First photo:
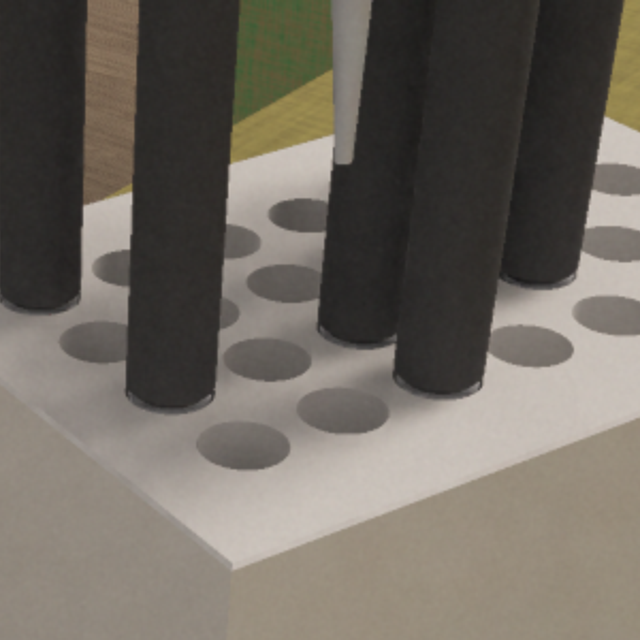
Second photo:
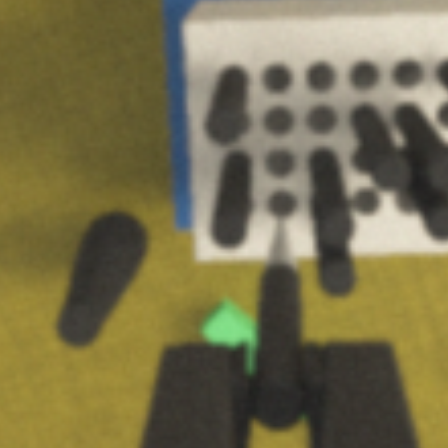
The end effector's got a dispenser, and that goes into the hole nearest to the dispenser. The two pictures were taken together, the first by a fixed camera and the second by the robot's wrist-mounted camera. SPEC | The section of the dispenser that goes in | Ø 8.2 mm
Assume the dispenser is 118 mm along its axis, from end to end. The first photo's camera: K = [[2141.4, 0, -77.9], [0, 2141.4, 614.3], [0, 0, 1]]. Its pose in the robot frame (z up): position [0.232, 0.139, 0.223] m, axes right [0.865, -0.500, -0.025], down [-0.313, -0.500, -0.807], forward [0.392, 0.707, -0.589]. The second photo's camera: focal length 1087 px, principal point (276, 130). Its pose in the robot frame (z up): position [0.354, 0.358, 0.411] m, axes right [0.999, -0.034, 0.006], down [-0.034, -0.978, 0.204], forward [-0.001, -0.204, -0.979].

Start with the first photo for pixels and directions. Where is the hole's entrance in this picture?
(342, 410)

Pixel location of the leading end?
(343, 161)

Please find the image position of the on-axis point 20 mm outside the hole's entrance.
(362, 221)

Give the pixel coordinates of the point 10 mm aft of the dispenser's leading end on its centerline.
(348, 54)

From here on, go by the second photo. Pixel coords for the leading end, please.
(281, 218)

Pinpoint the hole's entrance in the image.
(281, 204)

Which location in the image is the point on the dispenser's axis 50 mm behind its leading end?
(280, 275)

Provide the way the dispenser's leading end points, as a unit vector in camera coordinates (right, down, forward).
[0.01, -0.16, 0.99]

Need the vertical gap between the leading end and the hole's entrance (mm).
24.8 mm

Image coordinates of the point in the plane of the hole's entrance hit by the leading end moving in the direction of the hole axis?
(280, 193)

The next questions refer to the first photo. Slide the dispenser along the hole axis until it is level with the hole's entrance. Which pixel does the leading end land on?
(320, 397)

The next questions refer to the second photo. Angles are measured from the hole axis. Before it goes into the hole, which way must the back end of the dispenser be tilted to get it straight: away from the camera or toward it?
The back end must be tilted 3° away from the camera.

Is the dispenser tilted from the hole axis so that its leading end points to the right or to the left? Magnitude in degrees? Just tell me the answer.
right, 1 degree

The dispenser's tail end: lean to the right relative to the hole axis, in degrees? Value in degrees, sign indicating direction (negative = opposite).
-1

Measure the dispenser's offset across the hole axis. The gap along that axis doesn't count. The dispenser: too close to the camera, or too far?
Too close

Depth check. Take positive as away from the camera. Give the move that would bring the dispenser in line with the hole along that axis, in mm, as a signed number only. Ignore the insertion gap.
+3.2
